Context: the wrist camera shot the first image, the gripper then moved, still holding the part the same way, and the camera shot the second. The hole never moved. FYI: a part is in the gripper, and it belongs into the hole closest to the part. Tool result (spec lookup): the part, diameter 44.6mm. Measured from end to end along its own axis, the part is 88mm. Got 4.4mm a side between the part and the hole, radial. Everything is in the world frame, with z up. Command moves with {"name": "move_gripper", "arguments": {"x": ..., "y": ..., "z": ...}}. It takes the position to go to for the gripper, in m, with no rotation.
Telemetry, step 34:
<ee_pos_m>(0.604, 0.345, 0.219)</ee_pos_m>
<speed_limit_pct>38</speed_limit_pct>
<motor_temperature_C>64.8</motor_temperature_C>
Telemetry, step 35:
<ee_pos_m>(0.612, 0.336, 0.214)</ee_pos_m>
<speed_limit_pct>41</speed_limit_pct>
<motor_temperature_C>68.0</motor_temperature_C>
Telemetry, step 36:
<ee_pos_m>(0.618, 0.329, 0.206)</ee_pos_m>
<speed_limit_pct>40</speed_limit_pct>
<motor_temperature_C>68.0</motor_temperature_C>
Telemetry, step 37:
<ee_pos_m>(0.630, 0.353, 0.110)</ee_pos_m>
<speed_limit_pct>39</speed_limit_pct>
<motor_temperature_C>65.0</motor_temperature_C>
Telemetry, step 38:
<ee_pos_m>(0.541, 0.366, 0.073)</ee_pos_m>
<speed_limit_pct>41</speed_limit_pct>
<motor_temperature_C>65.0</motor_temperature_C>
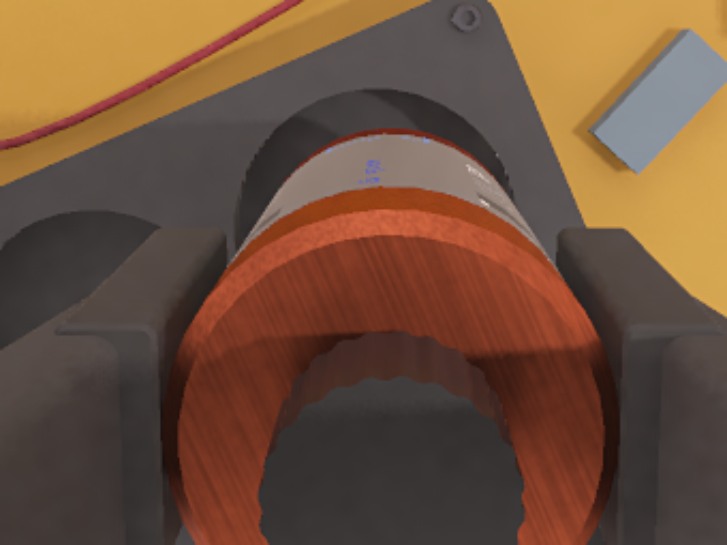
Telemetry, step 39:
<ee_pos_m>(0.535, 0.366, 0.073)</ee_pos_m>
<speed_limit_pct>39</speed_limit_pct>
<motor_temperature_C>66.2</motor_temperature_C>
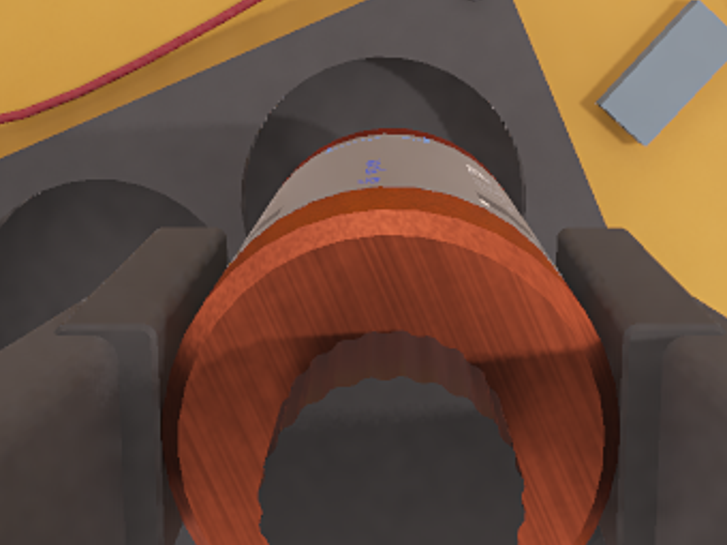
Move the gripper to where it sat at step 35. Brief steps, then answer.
Now at (0.535, 0.366, 0.073)
Move by (0.077, -0.030, 0.141)
x: 0.535 + 0.077 = 0.612
y: 0.366 - 0.030 = 0.336
z: 0.073 + 0.141 = 0.214
=> {"name": "move_gripper", "arguments": {"x": 0.612, "y": 0.336, "z": 0.214}}
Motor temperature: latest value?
66.2 C
